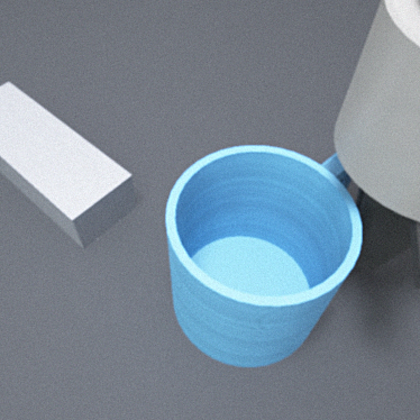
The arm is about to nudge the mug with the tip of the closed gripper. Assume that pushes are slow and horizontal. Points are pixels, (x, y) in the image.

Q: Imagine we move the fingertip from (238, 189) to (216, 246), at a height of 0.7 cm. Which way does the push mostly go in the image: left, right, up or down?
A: down

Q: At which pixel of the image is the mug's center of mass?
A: (258, 260)

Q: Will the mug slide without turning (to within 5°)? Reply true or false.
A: false
